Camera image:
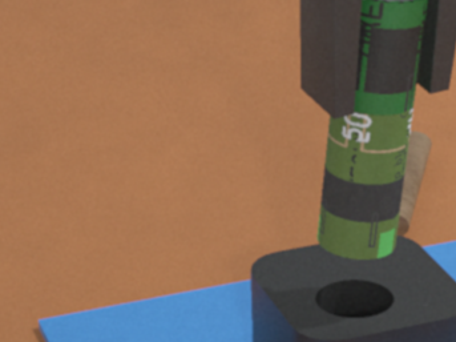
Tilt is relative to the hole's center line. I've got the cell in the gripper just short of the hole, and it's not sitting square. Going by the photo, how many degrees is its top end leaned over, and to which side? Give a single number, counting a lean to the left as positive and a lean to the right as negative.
-5°
